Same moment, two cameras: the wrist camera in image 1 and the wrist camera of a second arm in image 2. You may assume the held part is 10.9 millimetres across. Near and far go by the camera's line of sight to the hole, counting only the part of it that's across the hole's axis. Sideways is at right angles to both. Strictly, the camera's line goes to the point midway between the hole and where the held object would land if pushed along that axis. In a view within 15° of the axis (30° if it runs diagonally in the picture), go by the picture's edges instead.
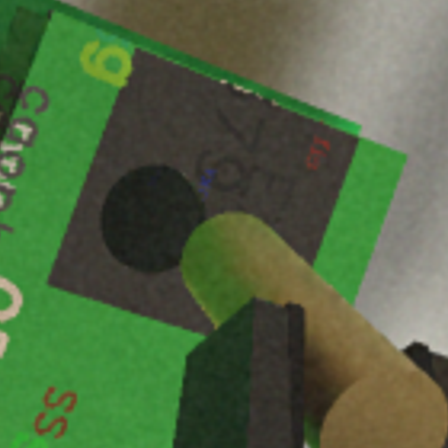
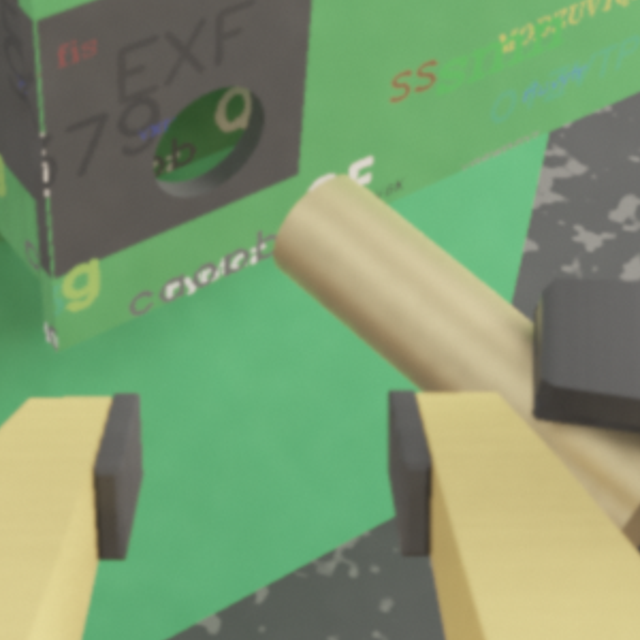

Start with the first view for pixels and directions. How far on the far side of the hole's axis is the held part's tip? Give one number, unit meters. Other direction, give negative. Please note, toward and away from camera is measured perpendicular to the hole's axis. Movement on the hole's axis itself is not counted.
0.0031

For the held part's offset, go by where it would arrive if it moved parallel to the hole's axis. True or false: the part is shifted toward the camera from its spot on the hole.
False

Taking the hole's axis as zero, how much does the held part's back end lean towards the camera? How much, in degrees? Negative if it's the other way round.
1

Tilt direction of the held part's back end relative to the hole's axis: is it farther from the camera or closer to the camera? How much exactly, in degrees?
Closer, 1°

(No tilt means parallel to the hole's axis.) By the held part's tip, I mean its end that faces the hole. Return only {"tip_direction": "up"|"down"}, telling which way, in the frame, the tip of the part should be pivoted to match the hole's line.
{"tip_direction": "down"}
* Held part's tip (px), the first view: (230, 260)
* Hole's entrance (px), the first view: (154, 219)
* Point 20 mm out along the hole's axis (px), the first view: (215, 253)
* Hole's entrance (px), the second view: (209, 142)
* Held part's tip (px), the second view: (316, 224)
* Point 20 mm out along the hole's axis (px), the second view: (325, 265)
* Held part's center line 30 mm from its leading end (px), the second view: (552, 421)
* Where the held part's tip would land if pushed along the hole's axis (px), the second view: (213, 117)
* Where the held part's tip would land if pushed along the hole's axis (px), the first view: (175, 230)
